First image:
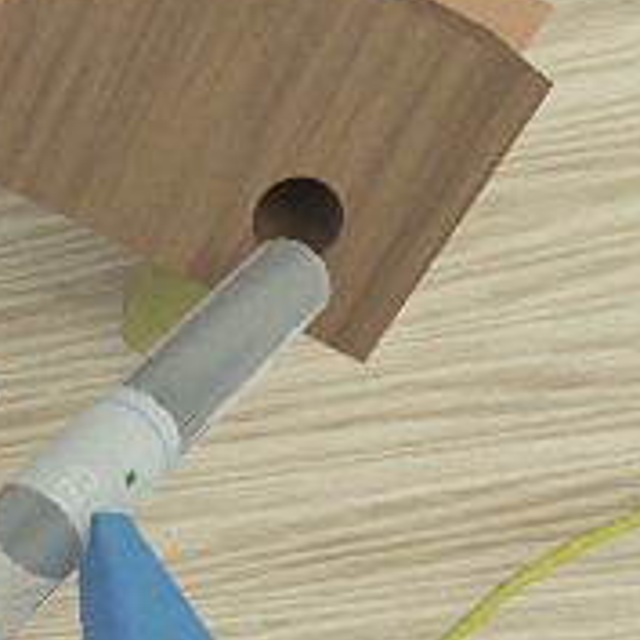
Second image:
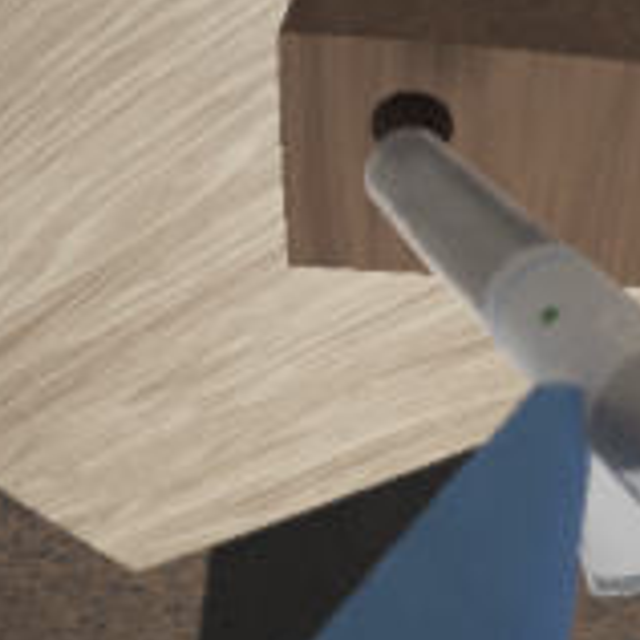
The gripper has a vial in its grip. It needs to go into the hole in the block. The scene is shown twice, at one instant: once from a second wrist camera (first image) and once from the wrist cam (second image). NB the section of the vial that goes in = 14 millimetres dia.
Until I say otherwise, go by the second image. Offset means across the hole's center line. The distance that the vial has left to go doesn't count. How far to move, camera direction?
4 mm away from the camera.
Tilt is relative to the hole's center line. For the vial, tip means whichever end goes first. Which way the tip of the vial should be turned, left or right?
It should be turned to the right.
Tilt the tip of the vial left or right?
Right
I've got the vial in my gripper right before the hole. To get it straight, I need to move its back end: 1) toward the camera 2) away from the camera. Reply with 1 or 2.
2
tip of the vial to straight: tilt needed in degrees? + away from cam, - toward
-21°
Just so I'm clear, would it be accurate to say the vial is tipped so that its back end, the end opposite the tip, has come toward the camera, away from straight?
Yes
